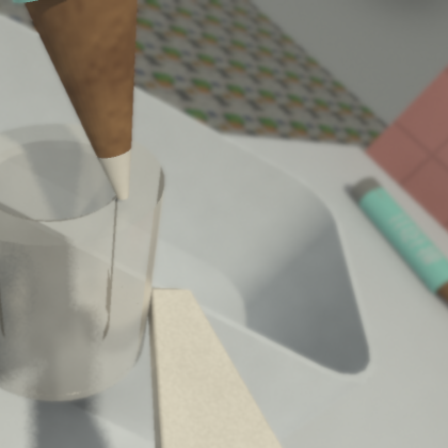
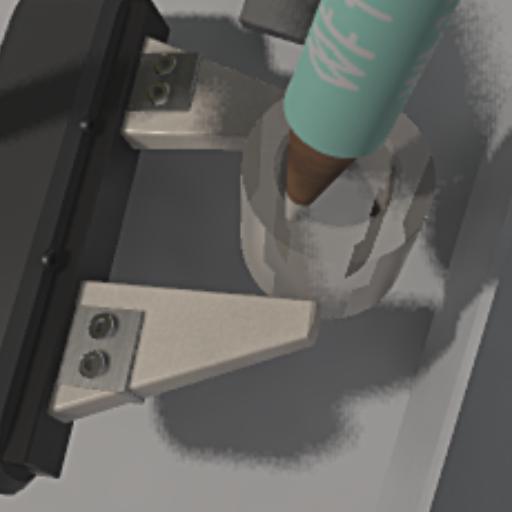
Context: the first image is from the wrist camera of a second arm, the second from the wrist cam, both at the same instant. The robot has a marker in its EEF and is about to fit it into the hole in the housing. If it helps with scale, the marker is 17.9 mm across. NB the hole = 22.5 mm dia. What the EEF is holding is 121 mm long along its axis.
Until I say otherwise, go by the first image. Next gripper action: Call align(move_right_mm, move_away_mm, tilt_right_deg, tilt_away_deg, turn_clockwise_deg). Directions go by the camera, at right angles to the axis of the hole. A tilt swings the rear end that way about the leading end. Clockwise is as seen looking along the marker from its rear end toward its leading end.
align(-11.6, 7.6, 14, -10, 0)

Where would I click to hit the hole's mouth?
[51, 176]

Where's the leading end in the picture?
[123, 197]

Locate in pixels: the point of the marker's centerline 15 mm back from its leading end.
[103, 101]

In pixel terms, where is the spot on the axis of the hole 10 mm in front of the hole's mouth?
[49, 120]

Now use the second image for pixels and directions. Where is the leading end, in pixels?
[290, 216]

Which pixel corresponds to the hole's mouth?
[338, 169]

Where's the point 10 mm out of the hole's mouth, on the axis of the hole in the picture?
[343, 146]

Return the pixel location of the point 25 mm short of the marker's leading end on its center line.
[327, 134]

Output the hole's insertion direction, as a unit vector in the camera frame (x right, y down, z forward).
[0.03, 0.53, 0.85]

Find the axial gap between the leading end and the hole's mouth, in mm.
1.0

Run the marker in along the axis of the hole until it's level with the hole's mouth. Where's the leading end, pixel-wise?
[290, 218]

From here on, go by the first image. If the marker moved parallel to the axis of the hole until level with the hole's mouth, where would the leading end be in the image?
[122, 202]
